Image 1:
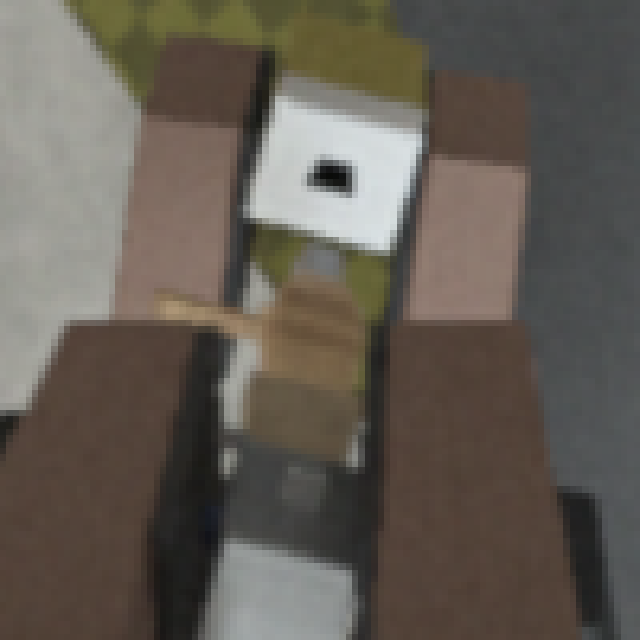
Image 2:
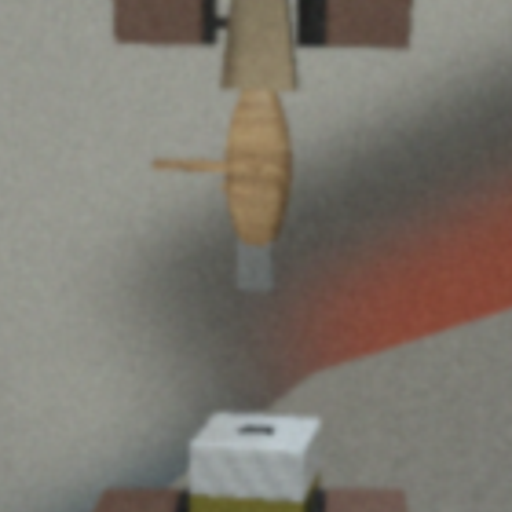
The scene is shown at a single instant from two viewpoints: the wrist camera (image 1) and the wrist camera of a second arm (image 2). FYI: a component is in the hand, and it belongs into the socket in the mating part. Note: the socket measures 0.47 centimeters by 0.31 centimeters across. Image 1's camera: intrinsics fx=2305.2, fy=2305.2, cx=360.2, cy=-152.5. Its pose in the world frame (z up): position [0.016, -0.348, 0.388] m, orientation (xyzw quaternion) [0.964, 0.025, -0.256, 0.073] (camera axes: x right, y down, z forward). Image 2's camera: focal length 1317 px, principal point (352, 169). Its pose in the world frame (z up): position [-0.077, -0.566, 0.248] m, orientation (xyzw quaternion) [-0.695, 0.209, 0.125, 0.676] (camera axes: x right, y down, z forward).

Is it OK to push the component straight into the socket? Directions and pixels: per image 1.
Yes. It's lined up and straight, so guide it straight in.
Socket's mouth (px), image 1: (333, 176)
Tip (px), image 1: (322, 260)
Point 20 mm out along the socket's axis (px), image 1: (320, 275)
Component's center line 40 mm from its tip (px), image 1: (287, 527)
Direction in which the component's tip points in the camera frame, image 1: [0.04, -0.26, 0.96]
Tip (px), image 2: (257, 288)
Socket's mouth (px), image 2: (256, 429)
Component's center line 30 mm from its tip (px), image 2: (259, 32)
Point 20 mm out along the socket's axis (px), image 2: (258, 264)
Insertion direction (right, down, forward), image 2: [-0.02, 0.99, 0.11]
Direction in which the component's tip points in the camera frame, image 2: [-0.02, 0.99, 0.11]
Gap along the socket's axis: 17.1 mm
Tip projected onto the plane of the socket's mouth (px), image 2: (256, 429)
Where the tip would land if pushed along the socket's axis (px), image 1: (333, 177)
